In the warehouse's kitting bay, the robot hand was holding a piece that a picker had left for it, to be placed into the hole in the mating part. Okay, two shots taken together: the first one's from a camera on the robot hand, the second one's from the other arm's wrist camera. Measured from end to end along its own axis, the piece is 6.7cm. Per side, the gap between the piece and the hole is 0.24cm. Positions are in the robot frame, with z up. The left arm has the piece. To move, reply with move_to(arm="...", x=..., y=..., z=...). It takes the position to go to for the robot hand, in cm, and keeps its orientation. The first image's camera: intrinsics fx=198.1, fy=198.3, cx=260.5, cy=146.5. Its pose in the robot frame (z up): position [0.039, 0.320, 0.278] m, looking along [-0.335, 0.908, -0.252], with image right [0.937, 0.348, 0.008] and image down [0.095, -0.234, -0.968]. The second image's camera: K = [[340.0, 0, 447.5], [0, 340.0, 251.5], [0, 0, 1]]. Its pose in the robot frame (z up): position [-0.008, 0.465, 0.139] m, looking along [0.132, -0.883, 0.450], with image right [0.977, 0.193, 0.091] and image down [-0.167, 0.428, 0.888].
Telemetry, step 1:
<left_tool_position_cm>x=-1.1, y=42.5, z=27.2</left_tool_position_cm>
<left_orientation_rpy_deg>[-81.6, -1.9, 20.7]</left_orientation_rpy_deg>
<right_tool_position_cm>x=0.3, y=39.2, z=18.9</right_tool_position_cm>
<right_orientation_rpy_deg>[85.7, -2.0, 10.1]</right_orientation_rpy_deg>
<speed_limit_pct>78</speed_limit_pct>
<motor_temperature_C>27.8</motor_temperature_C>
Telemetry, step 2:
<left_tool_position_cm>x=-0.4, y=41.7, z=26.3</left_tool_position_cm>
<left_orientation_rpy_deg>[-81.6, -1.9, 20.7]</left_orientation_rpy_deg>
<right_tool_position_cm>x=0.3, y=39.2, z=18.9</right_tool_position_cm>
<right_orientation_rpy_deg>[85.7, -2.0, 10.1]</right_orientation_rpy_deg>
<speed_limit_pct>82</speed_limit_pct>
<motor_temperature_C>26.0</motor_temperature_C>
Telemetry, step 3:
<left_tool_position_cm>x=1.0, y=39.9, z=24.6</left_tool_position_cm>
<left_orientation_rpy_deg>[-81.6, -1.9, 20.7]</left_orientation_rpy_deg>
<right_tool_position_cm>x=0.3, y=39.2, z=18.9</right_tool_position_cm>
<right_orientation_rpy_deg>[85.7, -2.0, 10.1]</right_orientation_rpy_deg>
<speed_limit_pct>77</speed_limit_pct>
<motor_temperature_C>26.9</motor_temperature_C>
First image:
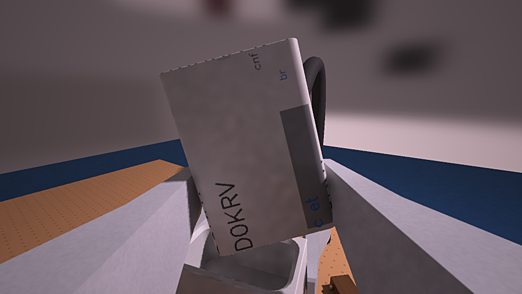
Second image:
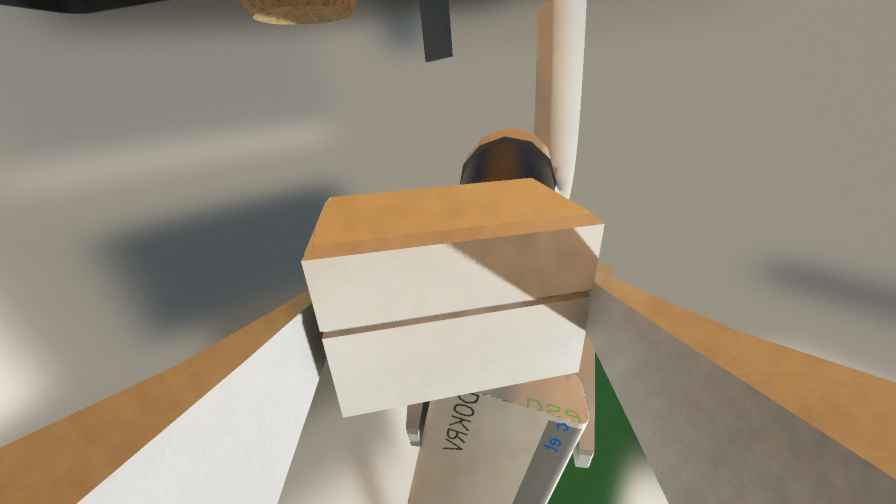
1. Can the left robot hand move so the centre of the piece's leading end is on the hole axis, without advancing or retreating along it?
move_to(arm="left", x=-0.9, y=39.9, z=24.5)
